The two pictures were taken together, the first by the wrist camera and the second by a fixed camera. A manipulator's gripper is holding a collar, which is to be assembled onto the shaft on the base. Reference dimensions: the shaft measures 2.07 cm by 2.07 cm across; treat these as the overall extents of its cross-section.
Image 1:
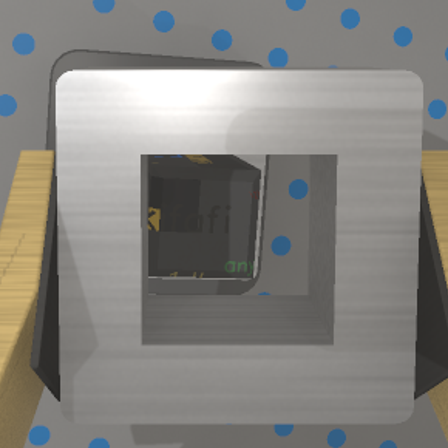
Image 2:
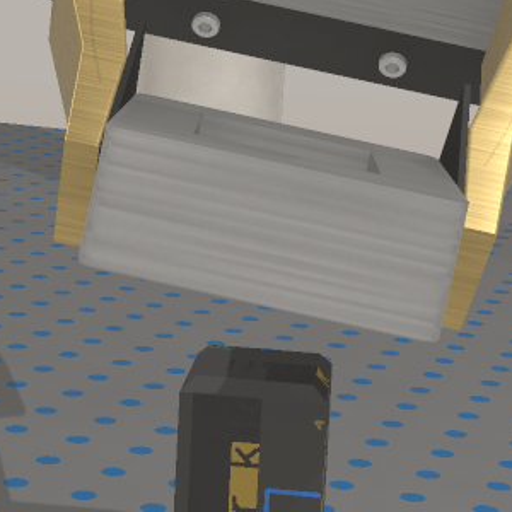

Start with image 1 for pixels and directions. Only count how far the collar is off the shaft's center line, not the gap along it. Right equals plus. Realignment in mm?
-0.7 mm
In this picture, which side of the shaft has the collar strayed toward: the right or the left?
It has strayed toward the right.
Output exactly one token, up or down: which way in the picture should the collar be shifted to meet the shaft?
down
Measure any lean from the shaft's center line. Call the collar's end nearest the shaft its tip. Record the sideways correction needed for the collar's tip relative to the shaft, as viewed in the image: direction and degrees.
Left, 9°
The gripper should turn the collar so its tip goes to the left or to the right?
So the tip goes to the left.
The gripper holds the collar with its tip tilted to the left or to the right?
The tip is tilted to the right.
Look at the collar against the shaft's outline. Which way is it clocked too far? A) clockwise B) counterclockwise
B
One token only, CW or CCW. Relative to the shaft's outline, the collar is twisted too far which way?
CCW
